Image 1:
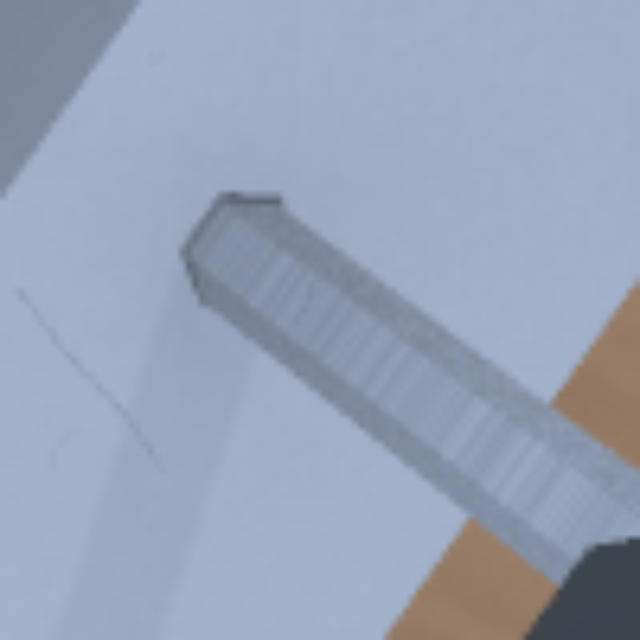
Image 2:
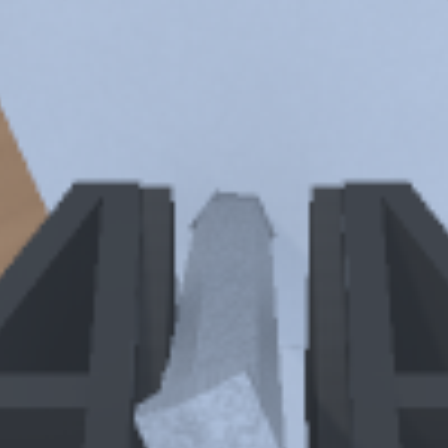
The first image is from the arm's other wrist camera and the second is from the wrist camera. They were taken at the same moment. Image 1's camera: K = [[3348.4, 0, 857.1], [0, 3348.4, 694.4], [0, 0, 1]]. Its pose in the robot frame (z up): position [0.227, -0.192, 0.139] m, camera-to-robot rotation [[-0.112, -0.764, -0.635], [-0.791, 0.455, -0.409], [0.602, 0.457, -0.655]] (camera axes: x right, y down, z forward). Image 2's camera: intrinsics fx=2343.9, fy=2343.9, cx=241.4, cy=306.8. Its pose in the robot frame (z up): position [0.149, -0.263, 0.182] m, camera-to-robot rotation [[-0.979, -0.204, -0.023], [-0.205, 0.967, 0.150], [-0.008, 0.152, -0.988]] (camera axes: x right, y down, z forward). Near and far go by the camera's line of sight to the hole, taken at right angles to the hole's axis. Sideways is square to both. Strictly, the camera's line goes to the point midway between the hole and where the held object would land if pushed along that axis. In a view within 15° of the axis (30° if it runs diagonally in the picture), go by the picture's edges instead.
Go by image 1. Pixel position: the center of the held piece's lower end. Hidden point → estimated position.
[239, 252]

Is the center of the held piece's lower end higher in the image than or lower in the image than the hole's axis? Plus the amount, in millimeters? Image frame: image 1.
Lower, 0.1 mm

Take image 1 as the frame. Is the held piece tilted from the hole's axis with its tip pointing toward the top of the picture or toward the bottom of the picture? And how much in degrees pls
0.0°

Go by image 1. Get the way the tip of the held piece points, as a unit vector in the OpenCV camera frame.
[-0.60, -0.46, 0.65]

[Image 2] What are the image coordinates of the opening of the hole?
[232, 230]

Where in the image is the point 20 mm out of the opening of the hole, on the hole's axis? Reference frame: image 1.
[465, 422]

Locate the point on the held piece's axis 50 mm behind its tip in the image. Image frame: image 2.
[224, 346]

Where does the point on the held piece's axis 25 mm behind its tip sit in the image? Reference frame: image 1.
[529, 475]

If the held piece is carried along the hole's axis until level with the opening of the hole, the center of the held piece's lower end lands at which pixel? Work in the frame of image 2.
[232, 232]

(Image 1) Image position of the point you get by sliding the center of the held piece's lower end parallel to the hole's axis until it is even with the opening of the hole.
[237, 251]

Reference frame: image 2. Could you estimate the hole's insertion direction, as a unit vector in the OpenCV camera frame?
[0.01, -0.15, 0.99]

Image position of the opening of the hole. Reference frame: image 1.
[240, 249]

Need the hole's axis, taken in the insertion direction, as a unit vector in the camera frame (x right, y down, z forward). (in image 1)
[-0.60, -0.46, 0.66]

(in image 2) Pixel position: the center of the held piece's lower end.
[232, 233]
